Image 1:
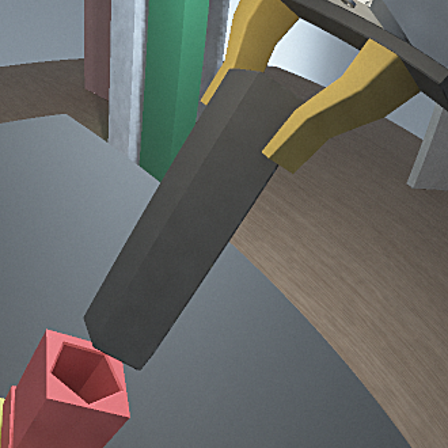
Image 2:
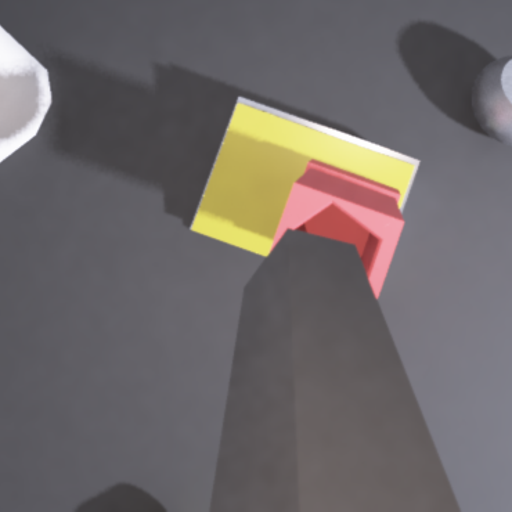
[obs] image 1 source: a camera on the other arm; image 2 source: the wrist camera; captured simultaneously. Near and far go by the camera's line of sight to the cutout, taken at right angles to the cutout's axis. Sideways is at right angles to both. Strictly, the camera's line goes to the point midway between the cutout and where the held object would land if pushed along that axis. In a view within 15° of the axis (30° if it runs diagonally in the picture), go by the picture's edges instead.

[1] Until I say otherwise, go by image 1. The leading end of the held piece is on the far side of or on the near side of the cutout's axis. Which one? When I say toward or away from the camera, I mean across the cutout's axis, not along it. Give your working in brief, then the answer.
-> Image 1: leading end at (117, 343), cutout at (87, 371)
Image 2: leading end at (306, 280), cutout at (330, 255)
Let g be the gap along the axis, d the offset away from image 1's camera, and s the offset to the right in image 1
s ≈ 3.8 mm
In image 1 it looks 16.8 mm out along the axis: 0.75 g + 0.66 d - 0.01 s = 16.8
In image 2 it looks -5.1 mm across the axis (right is positive): 0.83 d - 0.55 s = -5.1
Solving: g = 25.6 mm, d = -3.6 mm
Final answer: near side

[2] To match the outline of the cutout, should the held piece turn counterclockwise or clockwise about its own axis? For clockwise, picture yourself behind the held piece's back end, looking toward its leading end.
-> clockwise

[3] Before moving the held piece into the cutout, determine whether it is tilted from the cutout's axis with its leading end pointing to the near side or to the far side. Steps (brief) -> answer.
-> If it were straight, the held piece would be seen about 53° from end-on
It's seen about 66° from end-on
Its back end leans 66 - 53 = 13° to the far side, so its leading end points to the near side
Final answer: near side

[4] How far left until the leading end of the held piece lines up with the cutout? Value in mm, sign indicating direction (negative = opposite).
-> 3.8
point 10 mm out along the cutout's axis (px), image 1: (96, 358)
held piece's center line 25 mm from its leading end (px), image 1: (147, 295)
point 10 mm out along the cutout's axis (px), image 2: (328, 264)
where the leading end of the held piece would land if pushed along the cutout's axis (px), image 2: (315, 254)
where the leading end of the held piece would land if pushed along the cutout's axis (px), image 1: (90, 380)

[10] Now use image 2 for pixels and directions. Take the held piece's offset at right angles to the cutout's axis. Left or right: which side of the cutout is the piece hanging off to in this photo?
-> left

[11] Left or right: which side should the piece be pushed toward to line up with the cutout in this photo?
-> right
